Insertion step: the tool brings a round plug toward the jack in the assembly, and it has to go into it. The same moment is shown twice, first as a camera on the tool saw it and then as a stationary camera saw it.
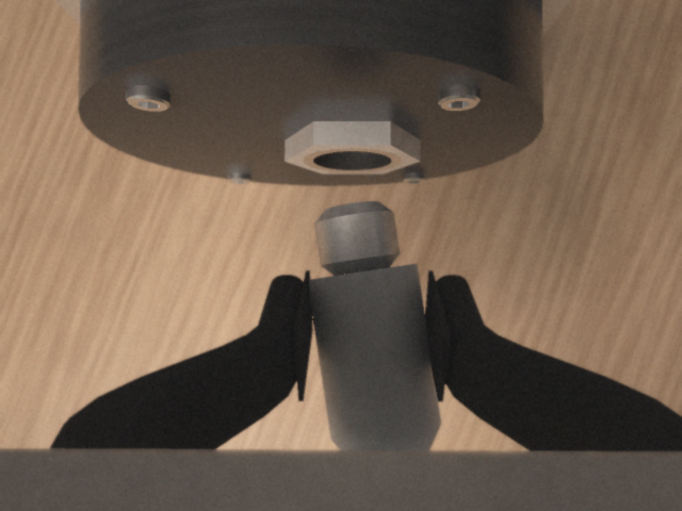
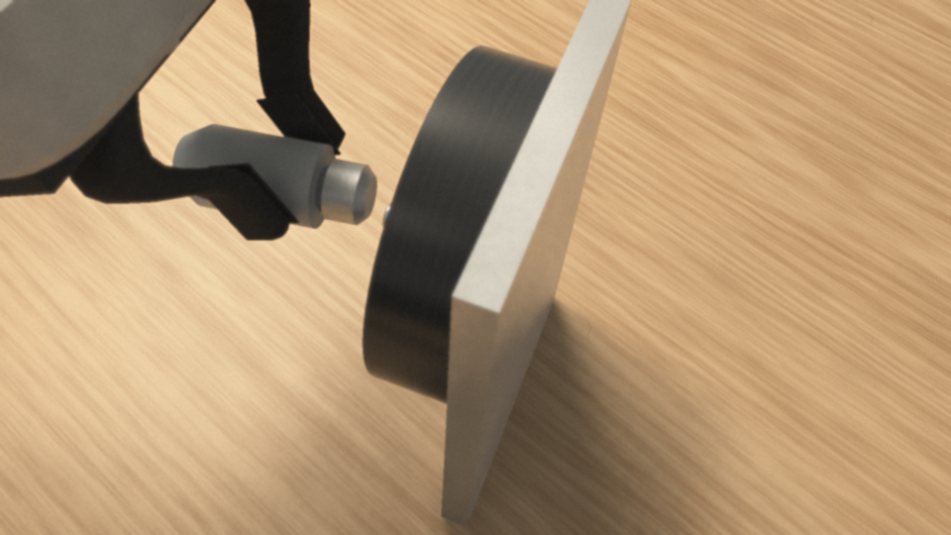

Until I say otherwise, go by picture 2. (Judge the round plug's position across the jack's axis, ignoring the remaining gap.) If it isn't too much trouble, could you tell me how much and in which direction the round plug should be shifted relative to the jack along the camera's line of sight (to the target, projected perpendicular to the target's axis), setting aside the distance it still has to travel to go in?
5.1 mm away from the camera

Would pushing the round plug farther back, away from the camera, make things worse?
No

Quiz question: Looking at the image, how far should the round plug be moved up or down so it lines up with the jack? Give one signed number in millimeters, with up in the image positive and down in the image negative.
-3.3 mm

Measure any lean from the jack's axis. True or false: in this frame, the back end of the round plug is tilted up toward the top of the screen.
False

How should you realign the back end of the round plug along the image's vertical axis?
Tilt it up

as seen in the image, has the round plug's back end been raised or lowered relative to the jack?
it's been lowered.

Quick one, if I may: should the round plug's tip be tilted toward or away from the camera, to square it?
Toward
